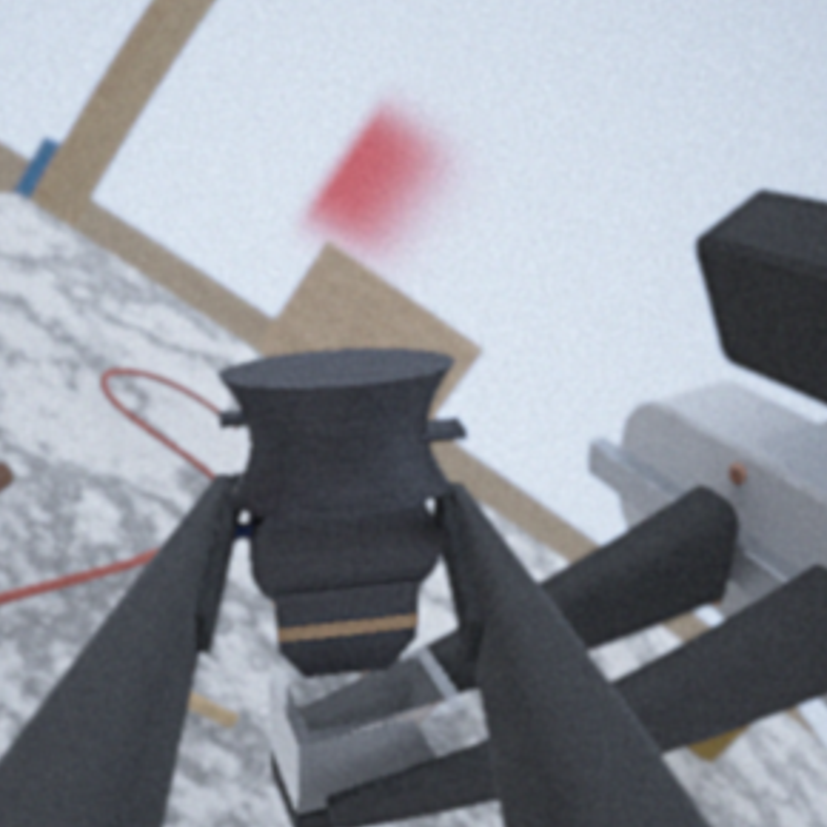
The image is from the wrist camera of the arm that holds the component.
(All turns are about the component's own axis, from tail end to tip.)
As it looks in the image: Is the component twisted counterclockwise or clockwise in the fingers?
counterclockwise

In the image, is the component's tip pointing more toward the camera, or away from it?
away

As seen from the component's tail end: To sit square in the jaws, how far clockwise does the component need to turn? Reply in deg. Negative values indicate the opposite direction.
8
